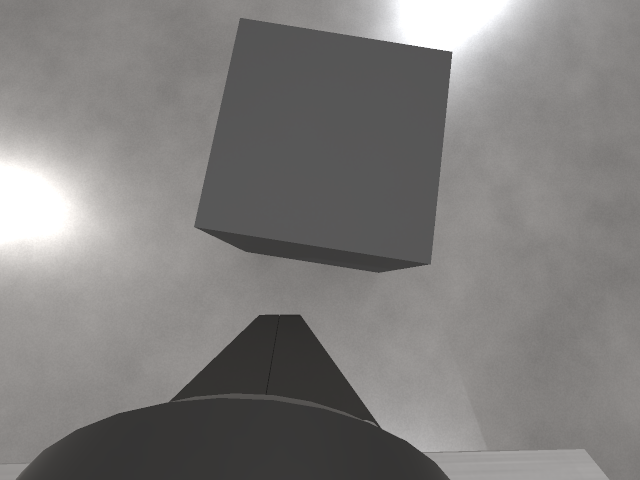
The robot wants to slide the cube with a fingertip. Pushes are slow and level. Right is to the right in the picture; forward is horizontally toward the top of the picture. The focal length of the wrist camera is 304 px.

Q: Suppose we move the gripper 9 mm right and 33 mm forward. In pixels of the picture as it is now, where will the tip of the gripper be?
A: [310, 222]

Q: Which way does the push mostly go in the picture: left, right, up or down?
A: up

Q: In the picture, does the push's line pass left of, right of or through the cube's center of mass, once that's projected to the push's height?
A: Through it

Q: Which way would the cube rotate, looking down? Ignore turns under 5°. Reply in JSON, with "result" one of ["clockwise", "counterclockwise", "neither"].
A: {"result": "neither"}
